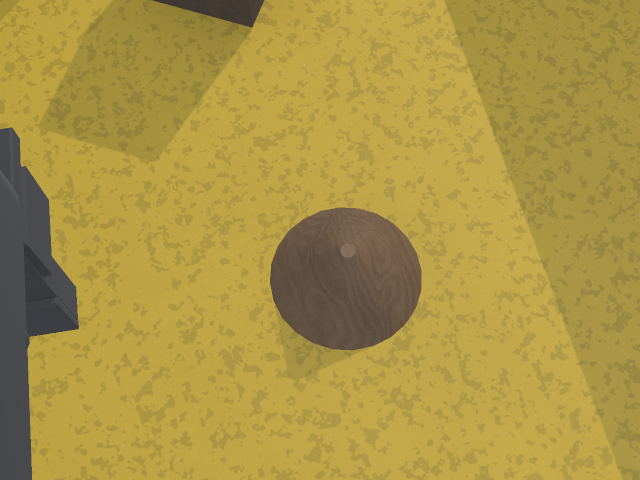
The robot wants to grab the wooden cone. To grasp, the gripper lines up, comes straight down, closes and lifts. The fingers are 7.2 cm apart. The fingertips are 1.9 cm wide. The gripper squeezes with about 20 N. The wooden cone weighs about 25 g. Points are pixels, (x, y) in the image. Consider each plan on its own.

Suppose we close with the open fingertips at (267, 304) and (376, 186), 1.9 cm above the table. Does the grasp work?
No

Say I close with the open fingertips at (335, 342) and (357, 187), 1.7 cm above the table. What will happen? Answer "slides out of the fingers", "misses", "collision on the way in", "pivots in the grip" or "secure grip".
slides out of the fingers
